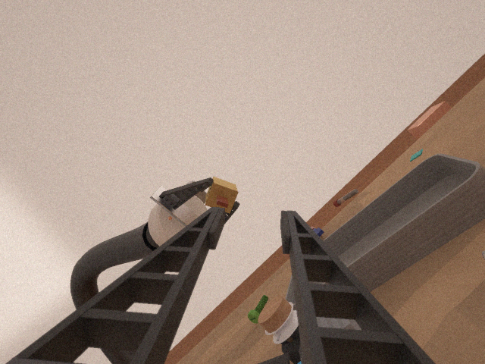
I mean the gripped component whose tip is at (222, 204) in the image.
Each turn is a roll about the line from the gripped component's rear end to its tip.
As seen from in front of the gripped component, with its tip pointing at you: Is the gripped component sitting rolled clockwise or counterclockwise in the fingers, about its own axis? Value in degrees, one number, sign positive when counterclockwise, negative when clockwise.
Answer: 23
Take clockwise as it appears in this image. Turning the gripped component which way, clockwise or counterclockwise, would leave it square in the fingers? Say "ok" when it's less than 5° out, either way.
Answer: Clockwise
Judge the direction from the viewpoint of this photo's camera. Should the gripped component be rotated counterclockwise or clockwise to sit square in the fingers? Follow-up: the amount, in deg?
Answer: 23° clockwise
